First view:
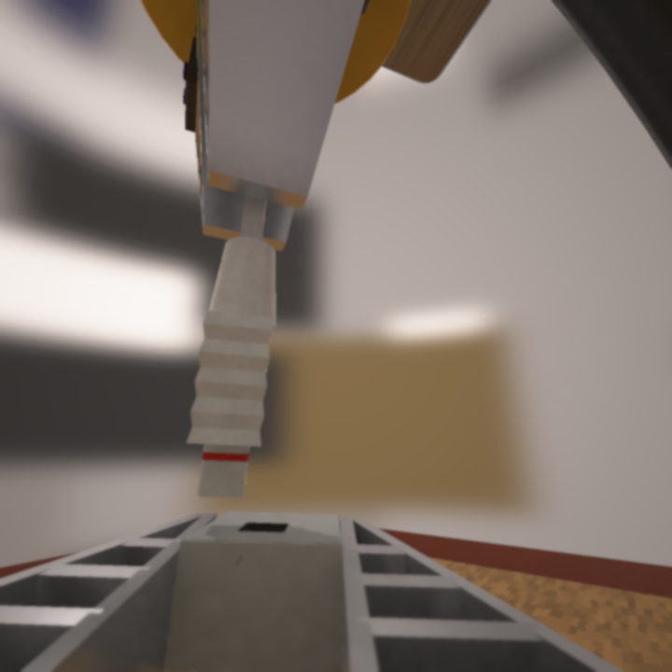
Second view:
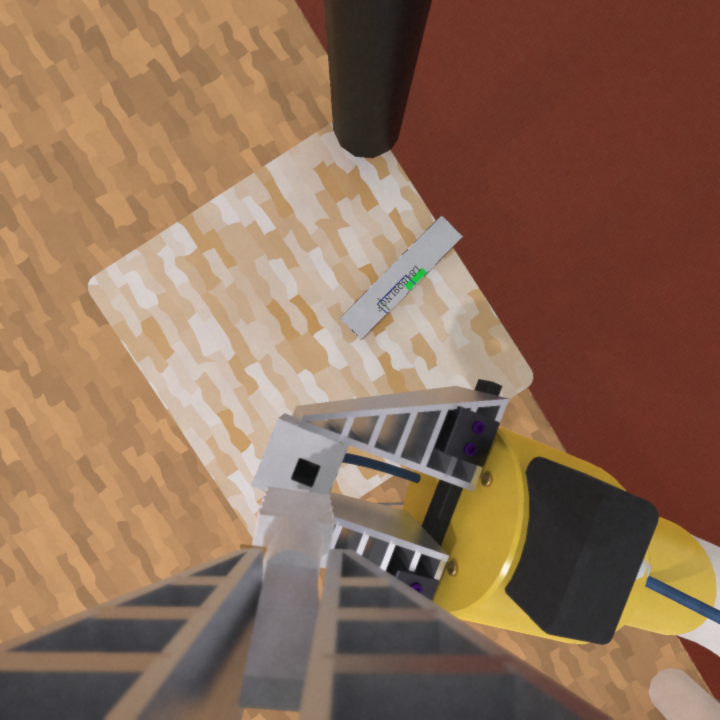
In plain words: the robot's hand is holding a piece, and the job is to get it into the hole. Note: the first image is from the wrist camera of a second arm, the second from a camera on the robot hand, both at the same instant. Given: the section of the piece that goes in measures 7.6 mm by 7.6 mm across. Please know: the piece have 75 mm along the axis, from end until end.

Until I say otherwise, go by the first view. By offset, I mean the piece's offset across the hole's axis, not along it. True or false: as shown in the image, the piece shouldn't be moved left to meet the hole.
True
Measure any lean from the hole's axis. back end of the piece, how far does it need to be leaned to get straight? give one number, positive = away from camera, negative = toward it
+5°
